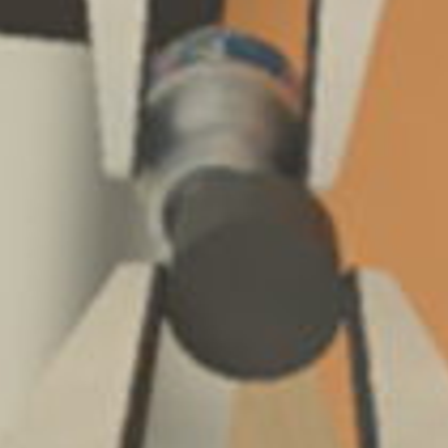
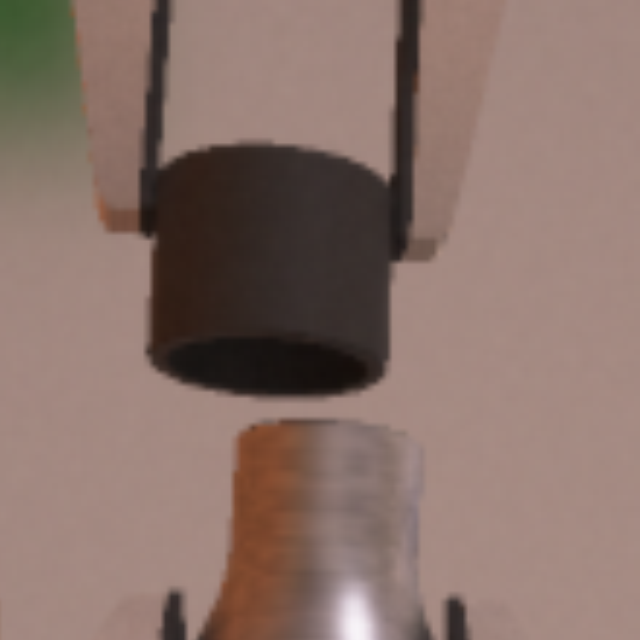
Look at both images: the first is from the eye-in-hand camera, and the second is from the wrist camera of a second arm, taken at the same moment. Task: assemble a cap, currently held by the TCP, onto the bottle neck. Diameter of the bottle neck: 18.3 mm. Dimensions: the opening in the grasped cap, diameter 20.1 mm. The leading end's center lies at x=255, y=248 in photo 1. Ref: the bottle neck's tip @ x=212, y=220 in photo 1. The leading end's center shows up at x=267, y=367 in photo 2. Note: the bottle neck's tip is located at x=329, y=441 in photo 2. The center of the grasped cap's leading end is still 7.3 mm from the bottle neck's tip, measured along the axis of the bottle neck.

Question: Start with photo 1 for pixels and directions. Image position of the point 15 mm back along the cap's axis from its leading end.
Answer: x=255, y=292
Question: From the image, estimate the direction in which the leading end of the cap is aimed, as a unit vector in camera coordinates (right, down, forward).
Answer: [-0.08, -0.42, 0.90]
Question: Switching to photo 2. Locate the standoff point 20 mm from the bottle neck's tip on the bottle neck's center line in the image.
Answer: x=340, y=245
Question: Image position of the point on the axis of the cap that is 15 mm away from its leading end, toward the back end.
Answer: x=274, y=223
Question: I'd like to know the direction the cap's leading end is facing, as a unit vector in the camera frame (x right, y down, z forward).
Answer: [-0.03, 0.99, -0.14]
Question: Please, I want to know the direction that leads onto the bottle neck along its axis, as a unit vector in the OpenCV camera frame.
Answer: [-0.04, 0.99, -0.13]
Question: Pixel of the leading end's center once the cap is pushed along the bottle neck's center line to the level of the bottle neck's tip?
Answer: x=263, y=438
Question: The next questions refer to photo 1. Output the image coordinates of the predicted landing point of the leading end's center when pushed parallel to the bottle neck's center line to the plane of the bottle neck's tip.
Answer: x=256, y=230
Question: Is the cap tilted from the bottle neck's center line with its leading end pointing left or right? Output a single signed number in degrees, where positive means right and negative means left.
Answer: -1
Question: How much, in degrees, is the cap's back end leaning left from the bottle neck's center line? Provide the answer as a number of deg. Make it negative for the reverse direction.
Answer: -1
